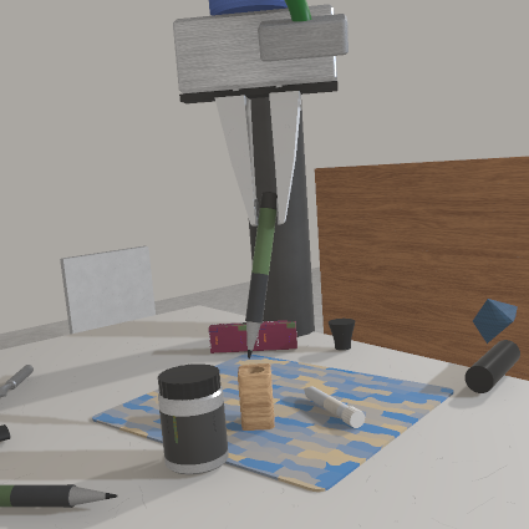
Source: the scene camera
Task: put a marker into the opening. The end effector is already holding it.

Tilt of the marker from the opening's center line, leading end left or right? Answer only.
left

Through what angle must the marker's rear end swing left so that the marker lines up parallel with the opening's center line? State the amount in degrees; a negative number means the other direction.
12

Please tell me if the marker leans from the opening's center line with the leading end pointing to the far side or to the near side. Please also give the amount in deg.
near side, 14°

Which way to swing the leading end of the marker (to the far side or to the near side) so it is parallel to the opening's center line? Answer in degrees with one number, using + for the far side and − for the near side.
14

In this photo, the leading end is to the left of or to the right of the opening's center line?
left

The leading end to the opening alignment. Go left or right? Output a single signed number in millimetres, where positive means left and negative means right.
-4.0

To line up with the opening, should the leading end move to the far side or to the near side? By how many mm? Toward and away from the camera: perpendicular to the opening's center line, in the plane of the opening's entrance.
Can't tell exactly from this view: probably between 8.0 mm to the near side and 6.0 mm to the far side. I'd look again from closer, or from another side.

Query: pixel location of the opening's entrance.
[254, 369]

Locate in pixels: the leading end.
[248, 359]

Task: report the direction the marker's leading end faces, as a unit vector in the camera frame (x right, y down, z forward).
[-0.13, 0.99, -0.06]

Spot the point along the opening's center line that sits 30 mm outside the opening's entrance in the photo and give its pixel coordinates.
[251, 334]

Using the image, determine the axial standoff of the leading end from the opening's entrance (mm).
8.6 mm

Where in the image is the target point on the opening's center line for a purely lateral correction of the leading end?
[253, 359]
